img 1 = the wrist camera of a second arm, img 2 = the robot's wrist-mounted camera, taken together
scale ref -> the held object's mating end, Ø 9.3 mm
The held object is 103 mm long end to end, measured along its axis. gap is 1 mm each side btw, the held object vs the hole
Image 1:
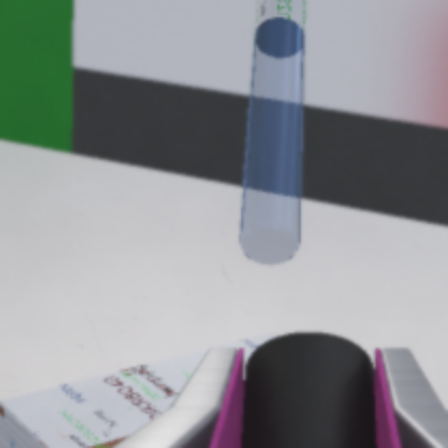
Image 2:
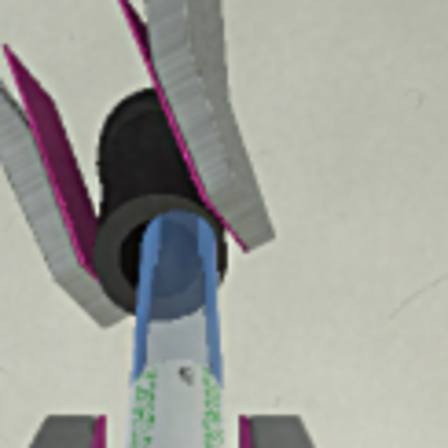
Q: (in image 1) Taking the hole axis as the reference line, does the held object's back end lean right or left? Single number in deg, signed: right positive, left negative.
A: 0
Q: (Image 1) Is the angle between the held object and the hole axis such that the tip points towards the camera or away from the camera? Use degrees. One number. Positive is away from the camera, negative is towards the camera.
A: 1
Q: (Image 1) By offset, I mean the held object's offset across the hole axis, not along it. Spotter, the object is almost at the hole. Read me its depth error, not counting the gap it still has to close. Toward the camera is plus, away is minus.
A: +5.6 mm
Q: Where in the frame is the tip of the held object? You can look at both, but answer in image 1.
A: (269, 247)
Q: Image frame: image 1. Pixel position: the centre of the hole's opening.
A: (309, 370)
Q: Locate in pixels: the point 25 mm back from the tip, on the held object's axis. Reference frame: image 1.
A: (274, 134)
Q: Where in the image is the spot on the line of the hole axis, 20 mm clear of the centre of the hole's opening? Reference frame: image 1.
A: (310, 264)
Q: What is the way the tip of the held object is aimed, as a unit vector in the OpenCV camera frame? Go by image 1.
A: [0.00, 0.74, -0.68]
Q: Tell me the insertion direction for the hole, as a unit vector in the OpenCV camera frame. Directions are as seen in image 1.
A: [0.00, 0.73, -0.69]
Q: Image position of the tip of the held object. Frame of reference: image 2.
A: (179, 244)
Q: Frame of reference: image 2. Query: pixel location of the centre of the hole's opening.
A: (160, 258)
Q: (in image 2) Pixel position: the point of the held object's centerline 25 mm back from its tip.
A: (177, 312)
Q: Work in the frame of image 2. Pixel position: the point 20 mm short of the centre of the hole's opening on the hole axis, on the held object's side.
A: (159, 310)
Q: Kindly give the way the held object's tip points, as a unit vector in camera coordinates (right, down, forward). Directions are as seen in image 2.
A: [-0.01, -0.30, 0.95]
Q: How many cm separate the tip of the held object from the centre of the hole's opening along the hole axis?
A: 1.84 cm
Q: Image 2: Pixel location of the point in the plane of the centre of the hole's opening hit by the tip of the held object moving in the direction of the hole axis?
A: (178, 201)
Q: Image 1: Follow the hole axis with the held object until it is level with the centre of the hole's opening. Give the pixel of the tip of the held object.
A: (264, 345)
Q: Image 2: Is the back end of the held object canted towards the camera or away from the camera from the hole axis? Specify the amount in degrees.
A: 1° towards
